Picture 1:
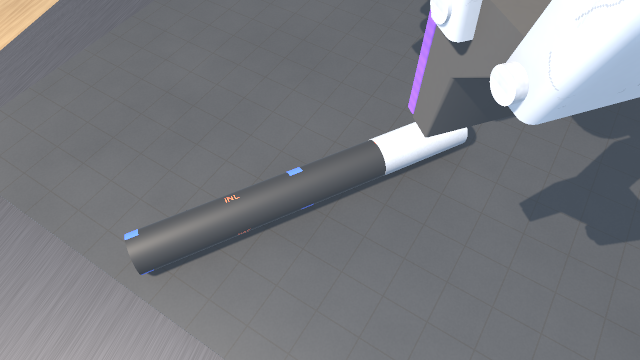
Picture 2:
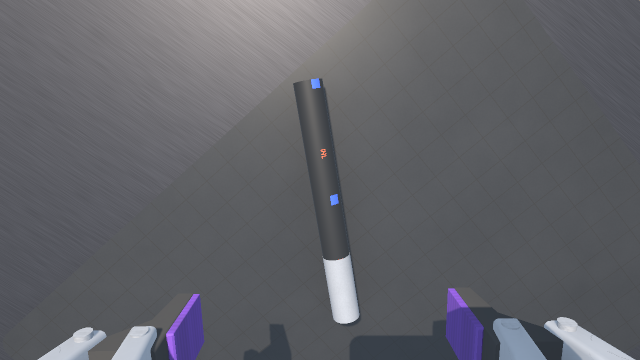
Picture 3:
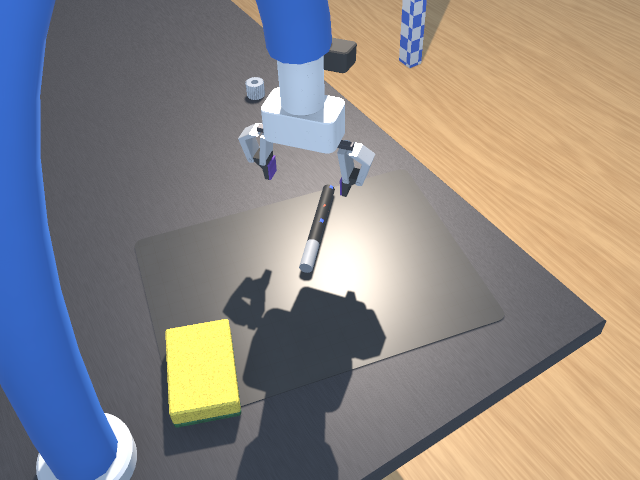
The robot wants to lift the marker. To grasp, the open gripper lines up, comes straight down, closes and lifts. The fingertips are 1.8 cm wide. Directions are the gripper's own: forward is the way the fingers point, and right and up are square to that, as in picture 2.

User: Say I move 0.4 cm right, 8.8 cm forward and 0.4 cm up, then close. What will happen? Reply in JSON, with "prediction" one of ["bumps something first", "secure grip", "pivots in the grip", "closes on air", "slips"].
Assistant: {"prediction": "secure grip"}
